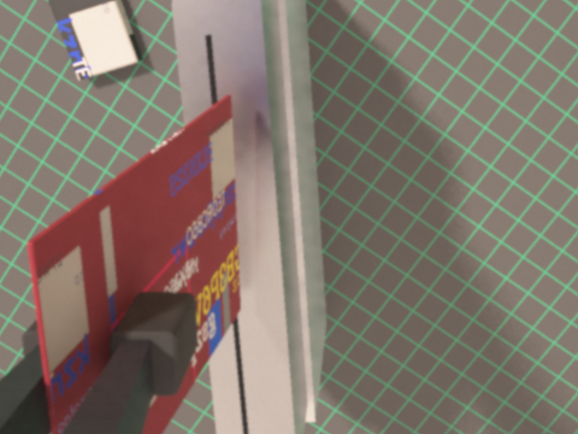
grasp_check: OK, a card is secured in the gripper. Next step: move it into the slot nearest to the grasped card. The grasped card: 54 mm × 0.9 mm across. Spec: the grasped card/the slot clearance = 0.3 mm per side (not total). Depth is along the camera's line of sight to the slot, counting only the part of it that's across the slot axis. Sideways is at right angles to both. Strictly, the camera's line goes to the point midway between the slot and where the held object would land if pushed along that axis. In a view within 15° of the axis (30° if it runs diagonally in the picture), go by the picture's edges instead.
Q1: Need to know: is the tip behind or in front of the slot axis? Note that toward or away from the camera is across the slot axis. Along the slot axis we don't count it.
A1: Behind
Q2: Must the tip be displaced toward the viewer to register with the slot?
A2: Yes
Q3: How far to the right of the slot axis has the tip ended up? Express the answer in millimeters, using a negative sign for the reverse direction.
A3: 10.4
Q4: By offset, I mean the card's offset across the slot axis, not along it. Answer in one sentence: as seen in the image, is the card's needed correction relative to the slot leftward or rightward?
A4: Its needed correction is leftward.
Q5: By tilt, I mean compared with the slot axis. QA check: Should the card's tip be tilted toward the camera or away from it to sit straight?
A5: The tip should be tilted 7.5° away from the camera.
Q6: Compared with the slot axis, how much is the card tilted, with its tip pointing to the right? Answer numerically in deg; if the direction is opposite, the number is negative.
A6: 5.5
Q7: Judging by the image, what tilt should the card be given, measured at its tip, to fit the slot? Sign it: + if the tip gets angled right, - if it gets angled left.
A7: -5.5°
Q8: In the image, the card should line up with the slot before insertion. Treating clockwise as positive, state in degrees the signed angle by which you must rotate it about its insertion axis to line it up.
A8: -3.3°
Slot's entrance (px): (218, 148)
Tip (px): (234, 205)
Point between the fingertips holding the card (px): (128, 320)
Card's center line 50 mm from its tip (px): (151, 302)
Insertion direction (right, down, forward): [0.02, -0.25, 0.97]
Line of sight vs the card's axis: 27.3°
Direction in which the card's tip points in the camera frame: [0.17, -0.30, 0.94]
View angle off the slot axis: 16.8°
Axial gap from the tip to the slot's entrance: 7.8 mm
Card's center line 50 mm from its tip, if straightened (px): (191, 289)
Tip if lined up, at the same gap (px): (213, 155)
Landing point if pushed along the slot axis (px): (239, 196)
